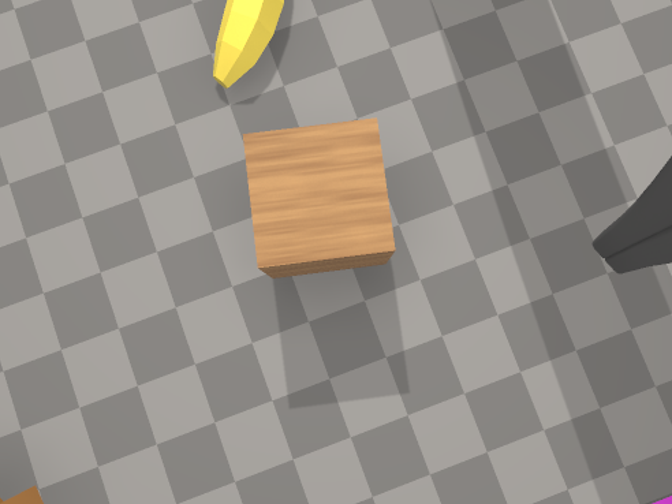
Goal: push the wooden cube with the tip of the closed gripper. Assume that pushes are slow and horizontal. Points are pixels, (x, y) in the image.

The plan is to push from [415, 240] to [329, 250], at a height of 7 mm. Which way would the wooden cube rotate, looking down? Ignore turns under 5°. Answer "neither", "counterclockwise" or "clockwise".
clockwise
